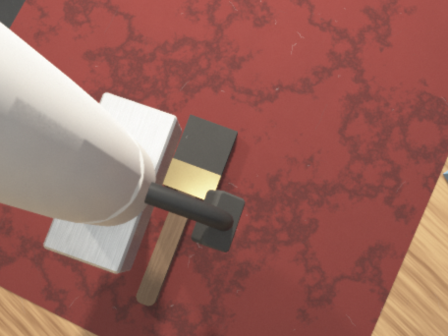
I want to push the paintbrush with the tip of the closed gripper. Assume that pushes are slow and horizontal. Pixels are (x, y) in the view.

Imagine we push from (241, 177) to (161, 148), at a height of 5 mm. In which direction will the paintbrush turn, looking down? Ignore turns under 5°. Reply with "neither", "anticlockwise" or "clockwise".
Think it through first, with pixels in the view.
In the view, it goes mostly left.
The center of mass is at (187, 193).
The push's line passes above the center of mass.
Pushing left, above the center of mass, turns it counterclockwise.
Answer: anticlockwise
